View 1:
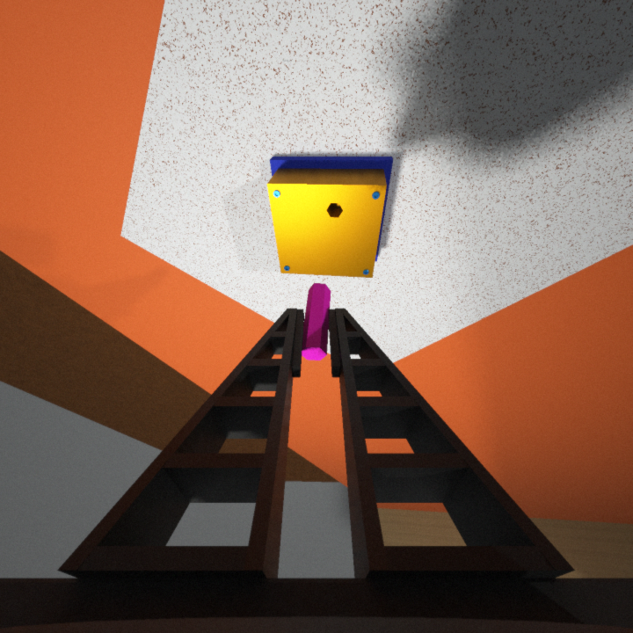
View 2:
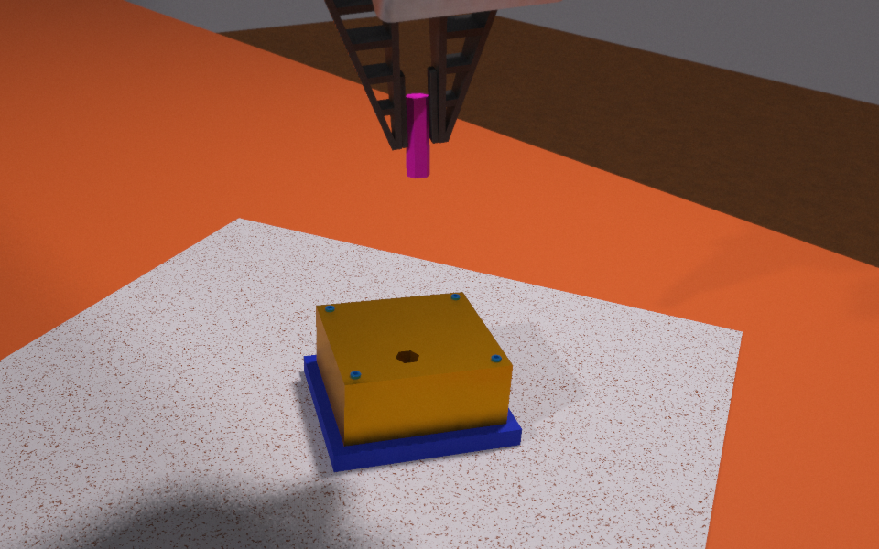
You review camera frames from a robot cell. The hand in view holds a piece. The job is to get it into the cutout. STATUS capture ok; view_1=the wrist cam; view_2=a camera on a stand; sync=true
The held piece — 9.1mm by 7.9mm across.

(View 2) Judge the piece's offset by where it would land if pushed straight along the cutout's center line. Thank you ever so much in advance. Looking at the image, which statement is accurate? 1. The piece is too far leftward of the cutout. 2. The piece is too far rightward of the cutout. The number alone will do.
2
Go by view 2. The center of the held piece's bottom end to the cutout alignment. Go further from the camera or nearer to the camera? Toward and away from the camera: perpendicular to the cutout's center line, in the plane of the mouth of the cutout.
Further
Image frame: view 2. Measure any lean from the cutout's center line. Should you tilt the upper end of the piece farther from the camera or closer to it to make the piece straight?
closer
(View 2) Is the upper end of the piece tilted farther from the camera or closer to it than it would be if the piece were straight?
farther
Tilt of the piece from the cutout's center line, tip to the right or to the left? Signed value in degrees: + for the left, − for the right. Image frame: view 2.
-3.5
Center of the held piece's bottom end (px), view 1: (319, 290)
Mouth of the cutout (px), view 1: (334, 210)
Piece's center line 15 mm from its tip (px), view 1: (316, 319)
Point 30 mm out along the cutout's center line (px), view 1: (330, 233)
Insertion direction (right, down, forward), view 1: [0.13, -0.70, 0.70]
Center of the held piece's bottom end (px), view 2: (418, 175)
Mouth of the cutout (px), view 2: (407, 356)
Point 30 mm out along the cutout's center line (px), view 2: (410, 293)
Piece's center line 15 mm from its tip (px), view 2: (417, 135)
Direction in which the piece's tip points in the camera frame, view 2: [0.01, 0.92, 0.39]
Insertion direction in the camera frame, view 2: [-0.06, 0.90, 0.44]
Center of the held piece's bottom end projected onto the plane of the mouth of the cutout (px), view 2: (409, 360)
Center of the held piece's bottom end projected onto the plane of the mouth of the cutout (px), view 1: (334, 205)
